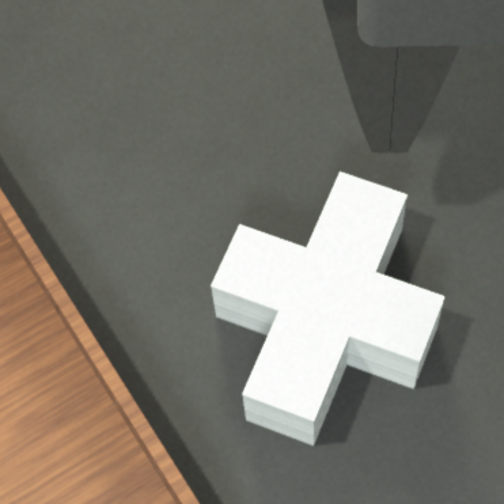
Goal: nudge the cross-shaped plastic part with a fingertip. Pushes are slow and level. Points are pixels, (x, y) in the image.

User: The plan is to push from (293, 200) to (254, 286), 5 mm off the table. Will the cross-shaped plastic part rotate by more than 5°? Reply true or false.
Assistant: true

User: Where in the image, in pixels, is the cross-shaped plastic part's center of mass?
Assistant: (326, 307)

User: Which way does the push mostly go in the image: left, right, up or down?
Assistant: down
